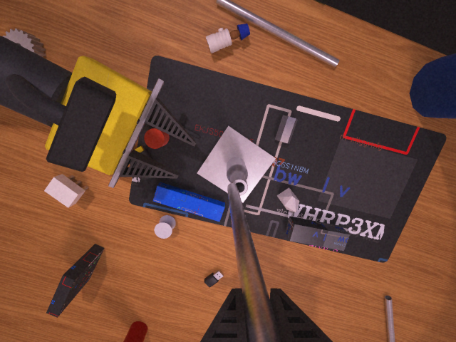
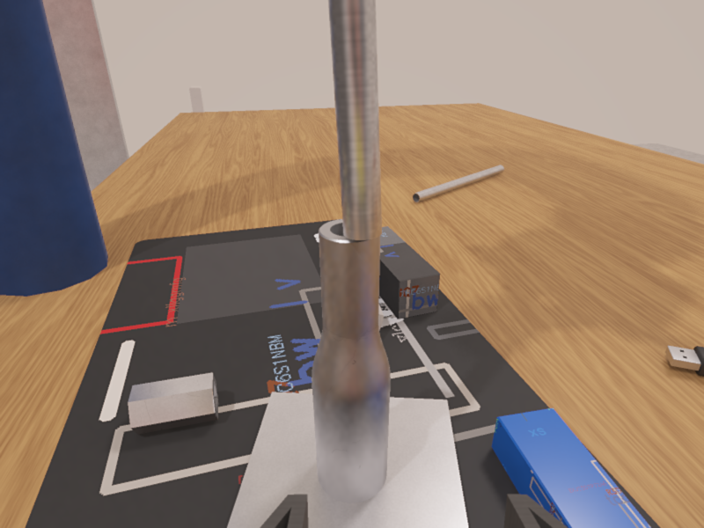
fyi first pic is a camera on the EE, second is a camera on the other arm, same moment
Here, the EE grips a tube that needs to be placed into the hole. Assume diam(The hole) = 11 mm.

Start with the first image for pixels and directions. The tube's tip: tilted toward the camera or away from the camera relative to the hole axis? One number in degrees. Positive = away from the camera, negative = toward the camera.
1.5
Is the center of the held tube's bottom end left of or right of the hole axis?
Left
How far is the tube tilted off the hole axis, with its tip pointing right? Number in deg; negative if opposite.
-2.5
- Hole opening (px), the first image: (239, 187)
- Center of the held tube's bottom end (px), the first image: (232, 188)
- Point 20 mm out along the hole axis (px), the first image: (240, 194)
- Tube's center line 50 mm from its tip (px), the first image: (236, 206)
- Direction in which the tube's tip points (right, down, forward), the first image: [-0.04, -0.21, 0.98]
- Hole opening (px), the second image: (349, 229)
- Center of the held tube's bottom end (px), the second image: (362, 232)
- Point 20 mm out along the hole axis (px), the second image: (348, 157)
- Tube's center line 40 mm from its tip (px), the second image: (355, 69)
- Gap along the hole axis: 1 mm
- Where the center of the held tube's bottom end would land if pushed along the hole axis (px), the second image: (362, 237)
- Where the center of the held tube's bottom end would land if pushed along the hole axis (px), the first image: (232, 187)
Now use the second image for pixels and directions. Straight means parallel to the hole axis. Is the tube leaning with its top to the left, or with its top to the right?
Top to the left
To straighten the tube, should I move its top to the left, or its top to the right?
Top to the right
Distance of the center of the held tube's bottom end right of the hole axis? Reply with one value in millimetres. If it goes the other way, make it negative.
4
